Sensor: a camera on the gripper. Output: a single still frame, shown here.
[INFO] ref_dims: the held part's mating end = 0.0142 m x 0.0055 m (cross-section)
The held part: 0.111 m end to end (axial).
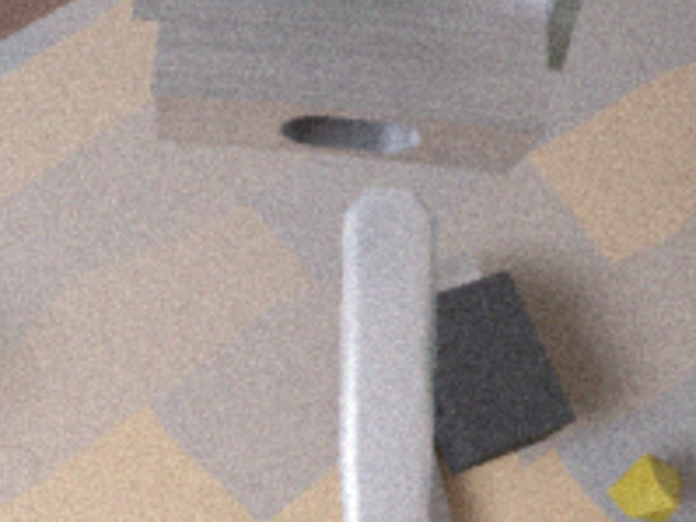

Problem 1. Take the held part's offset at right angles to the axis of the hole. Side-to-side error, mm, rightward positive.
6.7 mm
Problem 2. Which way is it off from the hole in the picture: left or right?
Right
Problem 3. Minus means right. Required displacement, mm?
6.7 mm
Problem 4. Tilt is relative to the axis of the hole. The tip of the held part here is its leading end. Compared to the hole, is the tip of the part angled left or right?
Left.
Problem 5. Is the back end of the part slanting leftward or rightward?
It slants rightward.
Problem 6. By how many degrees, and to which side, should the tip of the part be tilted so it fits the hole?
2° to the right
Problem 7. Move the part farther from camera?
No
